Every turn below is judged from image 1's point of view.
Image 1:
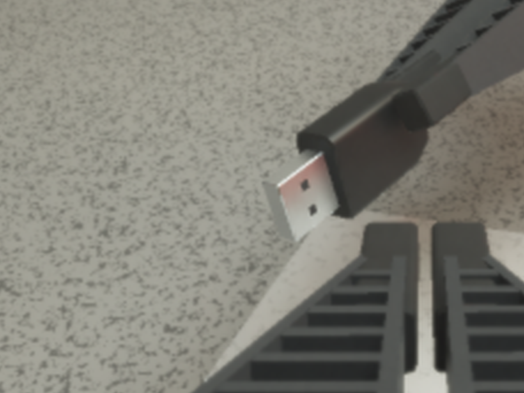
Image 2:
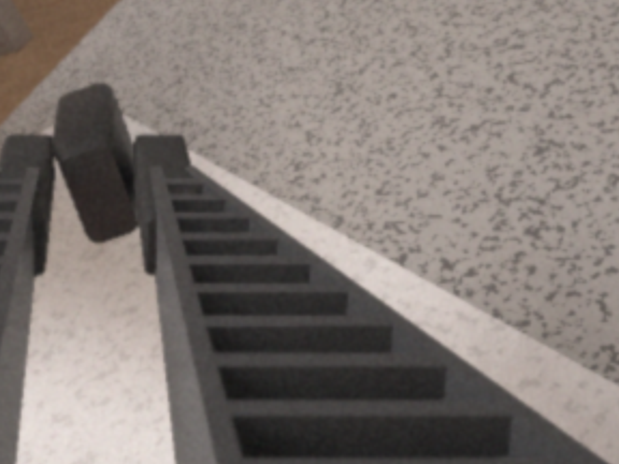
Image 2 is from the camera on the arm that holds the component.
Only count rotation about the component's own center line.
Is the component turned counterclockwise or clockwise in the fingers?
Clockwise

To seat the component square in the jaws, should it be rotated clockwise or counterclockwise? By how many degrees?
19° counterclockwise
